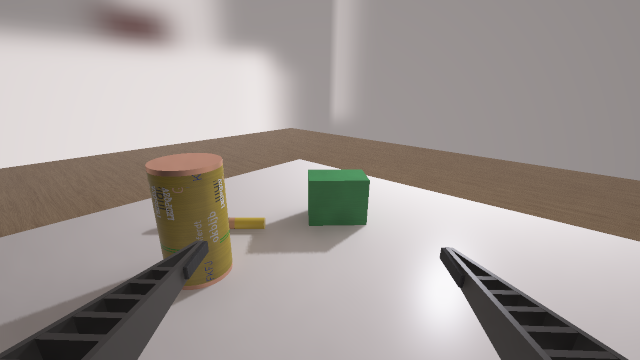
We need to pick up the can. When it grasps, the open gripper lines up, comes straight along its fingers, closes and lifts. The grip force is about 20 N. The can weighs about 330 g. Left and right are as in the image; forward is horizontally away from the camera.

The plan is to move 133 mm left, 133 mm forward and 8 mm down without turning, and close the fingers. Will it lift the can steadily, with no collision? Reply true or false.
true
